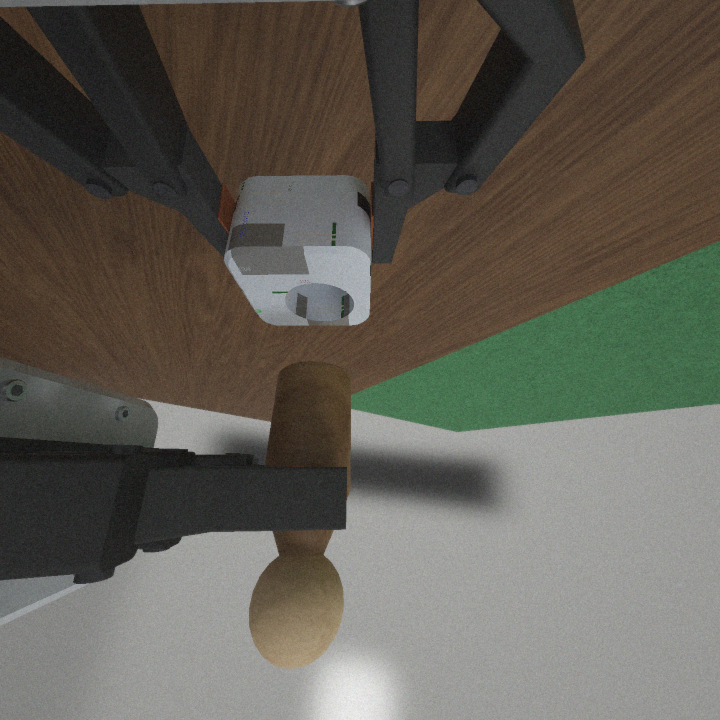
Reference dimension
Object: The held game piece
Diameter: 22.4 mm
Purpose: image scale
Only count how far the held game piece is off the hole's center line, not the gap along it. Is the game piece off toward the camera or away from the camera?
away from the camera
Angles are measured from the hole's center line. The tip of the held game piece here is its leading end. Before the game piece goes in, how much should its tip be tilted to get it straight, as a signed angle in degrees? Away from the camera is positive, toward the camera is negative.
-8°
